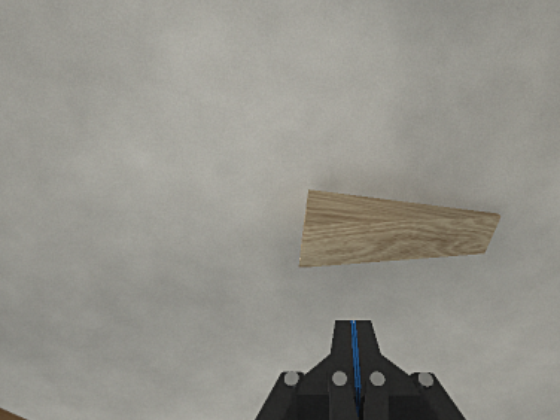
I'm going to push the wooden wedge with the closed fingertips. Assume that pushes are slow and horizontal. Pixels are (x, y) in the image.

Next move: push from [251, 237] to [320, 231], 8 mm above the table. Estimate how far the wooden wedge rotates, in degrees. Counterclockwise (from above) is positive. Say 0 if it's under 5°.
0
